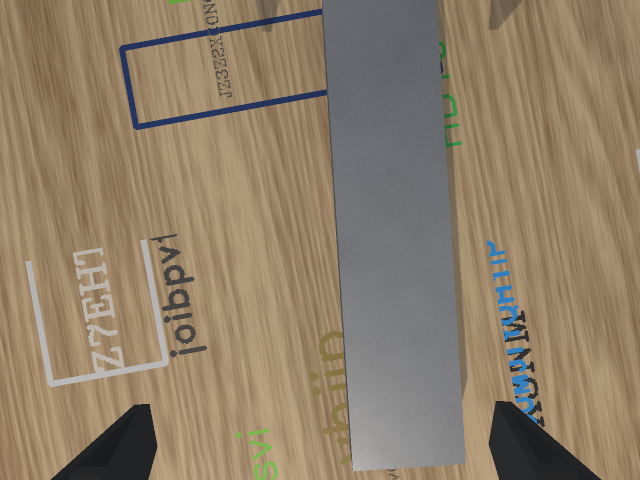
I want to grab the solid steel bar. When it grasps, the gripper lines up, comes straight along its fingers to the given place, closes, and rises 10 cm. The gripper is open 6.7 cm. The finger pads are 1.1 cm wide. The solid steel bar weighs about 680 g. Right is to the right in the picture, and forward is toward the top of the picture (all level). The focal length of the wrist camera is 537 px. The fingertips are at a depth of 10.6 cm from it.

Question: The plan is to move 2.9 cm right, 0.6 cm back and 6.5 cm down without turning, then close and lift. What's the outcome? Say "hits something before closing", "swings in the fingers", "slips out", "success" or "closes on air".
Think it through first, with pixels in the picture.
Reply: Open fingertips: (307, 372) and (517, 370)
Their height above the table: 1.3 cm
Way in: clear.
The fingers overlap it by 0.7 cm from their tips.
Width at the pads: 3.6 cm
Once gripped, the pads press on it about 5° from head-on.
Weight: about 680 g
Center of mass: (390, 231)
That's more twist than the pads can resist.
Answer: swings in the fingers
